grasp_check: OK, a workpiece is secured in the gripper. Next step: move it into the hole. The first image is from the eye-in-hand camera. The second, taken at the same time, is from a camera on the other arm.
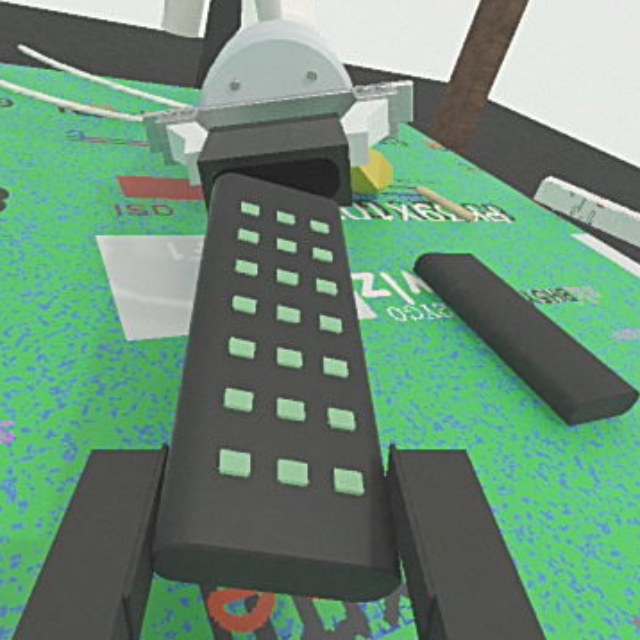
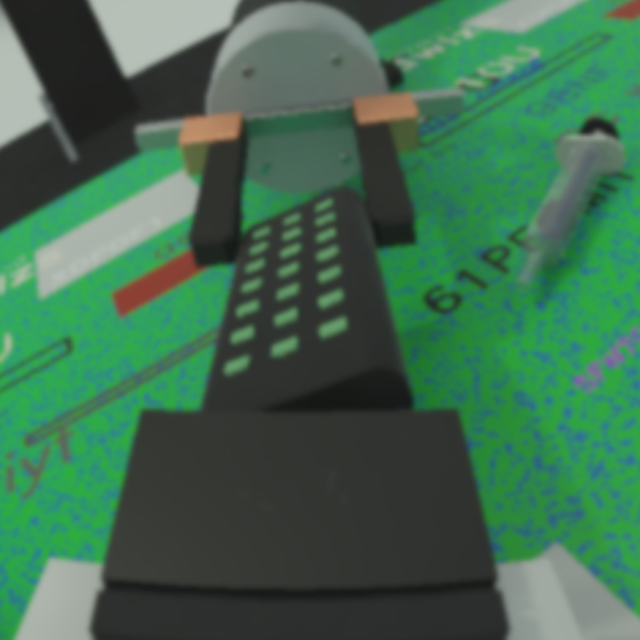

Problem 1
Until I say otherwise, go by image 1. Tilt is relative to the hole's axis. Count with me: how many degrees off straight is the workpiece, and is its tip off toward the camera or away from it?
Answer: 10 degrees, toward the camera.
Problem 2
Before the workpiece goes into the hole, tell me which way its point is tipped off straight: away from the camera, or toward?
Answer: Toward
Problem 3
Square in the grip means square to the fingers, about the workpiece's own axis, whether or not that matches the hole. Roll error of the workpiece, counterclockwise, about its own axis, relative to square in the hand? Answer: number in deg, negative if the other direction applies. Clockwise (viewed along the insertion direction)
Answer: -18
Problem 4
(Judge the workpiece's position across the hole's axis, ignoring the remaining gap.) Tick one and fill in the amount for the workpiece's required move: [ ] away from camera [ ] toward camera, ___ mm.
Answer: Toward camera, 2.7 mm
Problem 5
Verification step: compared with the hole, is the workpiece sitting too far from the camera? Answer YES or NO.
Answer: YES
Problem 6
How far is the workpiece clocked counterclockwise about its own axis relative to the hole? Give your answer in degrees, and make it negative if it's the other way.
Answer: -25
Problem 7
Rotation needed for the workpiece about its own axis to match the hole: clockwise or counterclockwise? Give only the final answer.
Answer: Counterclockwise
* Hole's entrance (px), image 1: (276, 184)
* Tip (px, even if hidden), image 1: (276, 203)
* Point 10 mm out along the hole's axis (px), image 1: (276, 197)
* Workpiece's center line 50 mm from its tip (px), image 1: (277, 325)
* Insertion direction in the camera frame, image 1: [0.00, -0.47, 0.88]
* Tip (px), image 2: (300, 430)
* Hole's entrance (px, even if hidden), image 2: (299, 458)
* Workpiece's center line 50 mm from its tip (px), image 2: (302, 300)
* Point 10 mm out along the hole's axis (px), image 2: (299, 413)
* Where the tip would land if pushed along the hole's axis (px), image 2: (300, 468)
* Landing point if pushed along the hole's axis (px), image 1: (277, 192)
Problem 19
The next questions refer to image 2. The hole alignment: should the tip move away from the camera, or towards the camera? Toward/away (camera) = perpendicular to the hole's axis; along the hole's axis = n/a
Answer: Towards
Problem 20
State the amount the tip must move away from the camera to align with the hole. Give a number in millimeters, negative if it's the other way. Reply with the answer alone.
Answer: -2.7
